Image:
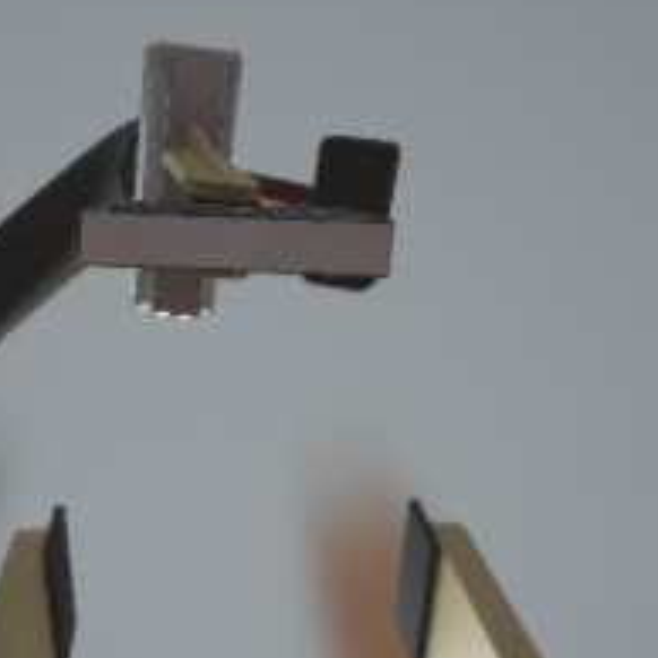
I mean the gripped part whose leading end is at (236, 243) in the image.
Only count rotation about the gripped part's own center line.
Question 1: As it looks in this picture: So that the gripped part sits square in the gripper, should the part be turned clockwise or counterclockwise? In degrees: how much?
Clockwise, 4°
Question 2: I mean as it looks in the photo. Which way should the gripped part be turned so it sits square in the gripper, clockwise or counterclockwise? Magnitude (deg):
Clockwise, 4°
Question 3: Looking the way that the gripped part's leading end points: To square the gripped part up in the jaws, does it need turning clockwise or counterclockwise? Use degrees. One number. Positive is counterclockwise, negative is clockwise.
4
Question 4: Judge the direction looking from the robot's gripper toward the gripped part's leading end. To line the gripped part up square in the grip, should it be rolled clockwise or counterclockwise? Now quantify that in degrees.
Counterclockwise, 4°
